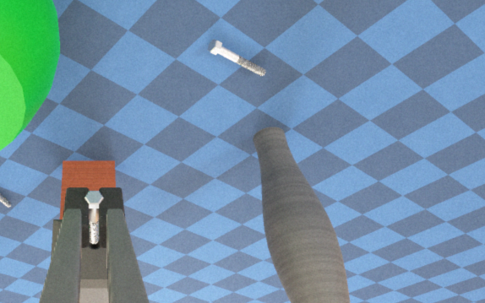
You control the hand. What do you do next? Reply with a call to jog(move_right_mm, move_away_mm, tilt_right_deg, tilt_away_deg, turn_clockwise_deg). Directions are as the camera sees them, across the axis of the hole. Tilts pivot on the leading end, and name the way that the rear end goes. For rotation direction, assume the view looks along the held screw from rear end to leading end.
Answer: jog(0.2, 0.2, 0, 0, 0)
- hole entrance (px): (94, 242)
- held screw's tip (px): (94, 240)
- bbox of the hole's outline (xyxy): [88, 237, 100, 247]
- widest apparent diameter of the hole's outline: 12 px
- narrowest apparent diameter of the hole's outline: 11 px
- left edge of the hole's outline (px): (88, 242)
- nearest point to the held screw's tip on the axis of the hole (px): (94, 239)
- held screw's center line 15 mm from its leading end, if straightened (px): (93, 216)
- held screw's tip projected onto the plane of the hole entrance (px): (94, 242)
